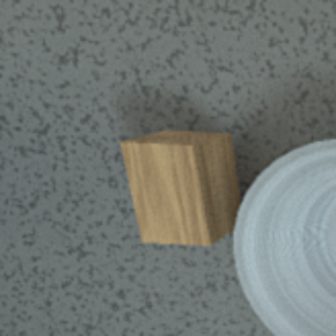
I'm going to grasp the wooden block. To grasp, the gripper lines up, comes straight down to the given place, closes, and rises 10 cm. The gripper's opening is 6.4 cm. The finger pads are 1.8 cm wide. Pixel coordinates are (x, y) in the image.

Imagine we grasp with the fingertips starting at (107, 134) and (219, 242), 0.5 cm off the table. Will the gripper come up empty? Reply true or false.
true
